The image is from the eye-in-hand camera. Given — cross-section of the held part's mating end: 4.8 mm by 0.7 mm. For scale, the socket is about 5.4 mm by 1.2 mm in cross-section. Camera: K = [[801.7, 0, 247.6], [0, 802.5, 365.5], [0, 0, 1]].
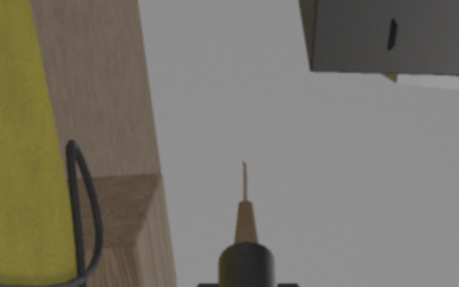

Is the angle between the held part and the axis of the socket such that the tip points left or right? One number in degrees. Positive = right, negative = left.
0

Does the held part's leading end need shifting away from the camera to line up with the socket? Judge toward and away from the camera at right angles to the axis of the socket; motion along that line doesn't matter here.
No

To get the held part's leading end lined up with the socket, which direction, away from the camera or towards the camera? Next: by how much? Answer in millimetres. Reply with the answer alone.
Towards, 17 mm

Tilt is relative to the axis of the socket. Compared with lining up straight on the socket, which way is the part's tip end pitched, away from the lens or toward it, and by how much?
Toward the lens, 2°

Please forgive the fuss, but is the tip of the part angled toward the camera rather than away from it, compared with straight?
Yes

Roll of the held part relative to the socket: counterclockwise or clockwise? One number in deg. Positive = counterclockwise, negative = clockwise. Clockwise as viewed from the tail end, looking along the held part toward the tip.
+2

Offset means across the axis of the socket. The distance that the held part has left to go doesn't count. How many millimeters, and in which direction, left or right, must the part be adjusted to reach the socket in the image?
30 mm, right

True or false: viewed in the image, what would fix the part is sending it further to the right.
True

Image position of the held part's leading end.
(244, 172)

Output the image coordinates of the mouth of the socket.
(392, 35)

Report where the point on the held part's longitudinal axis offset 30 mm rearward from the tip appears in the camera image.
(246, 265)

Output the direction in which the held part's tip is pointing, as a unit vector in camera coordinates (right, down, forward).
[-0.01, -0.67, 0.74]

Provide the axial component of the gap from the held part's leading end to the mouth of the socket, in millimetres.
6 mm

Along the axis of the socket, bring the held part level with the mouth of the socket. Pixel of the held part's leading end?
(244, 157)

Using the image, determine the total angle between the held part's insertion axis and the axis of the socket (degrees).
2°
